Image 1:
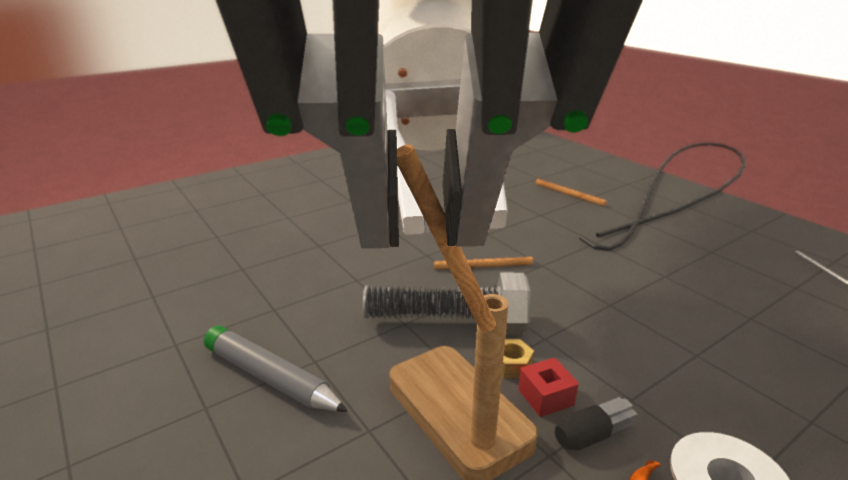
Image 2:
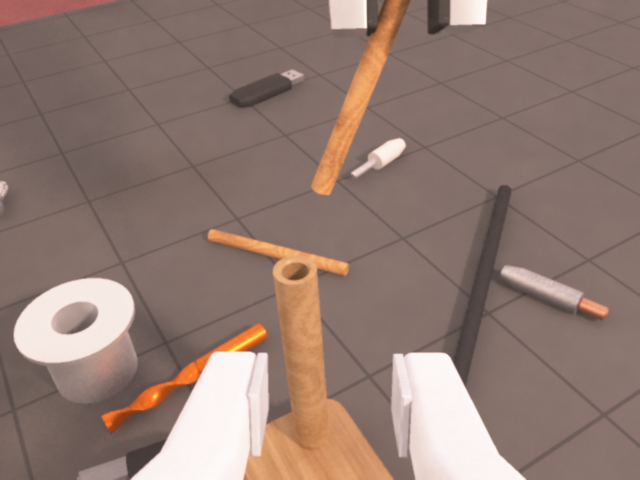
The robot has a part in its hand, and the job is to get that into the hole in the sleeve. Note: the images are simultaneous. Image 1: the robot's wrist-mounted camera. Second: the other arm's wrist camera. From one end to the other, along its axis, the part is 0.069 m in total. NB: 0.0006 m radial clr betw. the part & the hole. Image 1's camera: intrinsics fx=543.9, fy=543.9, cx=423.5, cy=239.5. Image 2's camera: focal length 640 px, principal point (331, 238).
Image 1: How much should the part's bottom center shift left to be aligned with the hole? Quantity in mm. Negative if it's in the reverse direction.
-1.3
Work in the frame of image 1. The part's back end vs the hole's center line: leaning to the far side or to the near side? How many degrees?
Near side, 13°
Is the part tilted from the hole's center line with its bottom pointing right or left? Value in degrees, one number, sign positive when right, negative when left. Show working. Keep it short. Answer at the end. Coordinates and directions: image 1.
Bottom at (487, 325)
50 mm back along its center line: (430, 208)
If it were straight, that would be at (498, 181)
The difference has a component of 63.7 px left
At about 3.65 px/mm, that's 63.7 / 3.65 = 17.5 mm
Its back end leans asin(17.5 / 50) = 20° that way, so its bottom points right
Answer: +20
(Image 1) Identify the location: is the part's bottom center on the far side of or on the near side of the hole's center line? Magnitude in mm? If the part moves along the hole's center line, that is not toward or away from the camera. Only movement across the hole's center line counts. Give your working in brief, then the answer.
Image 1: bottom at (487, 325), hole at (493, 302)
Image 2: bottom at (320, 190), hole at (294, 269)
Let g be the gap along the axis, d the offset away from image 1's camera, and s the offset to the right in image 1
s ≈ -1.3 mm
In image 1 it looks -7.7 mm out along the axis: 0.82 g + 0.57 d = -7.7
In image 2 it looks 20.5 mm out along the axis: 0.75 g - 0.63 d + 0.22 s = 20.5
Solving: g = 7.4 mm, d = -24.2 mm
Answer: Near side, 24.2 mm
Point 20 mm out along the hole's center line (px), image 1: (497, 255)
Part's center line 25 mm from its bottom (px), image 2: (354, 106)
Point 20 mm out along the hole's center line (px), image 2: (288, 204)
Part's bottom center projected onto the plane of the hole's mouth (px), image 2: (322, 212)
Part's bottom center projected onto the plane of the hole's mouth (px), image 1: (486, 344)
